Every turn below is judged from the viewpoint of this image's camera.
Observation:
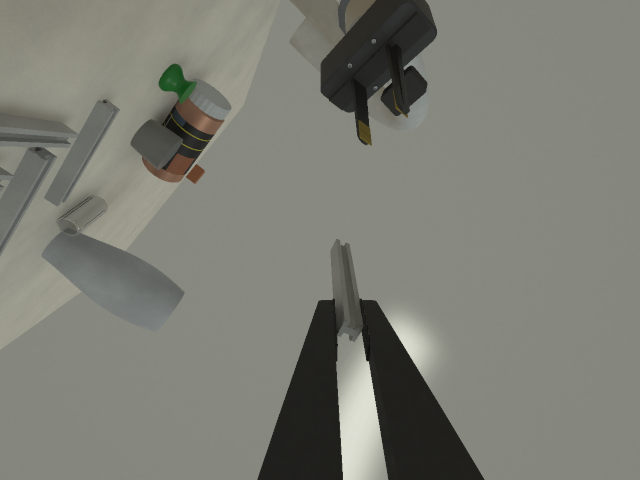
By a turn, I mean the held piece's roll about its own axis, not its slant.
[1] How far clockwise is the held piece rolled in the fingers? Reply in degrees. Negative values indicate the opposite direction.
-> 24
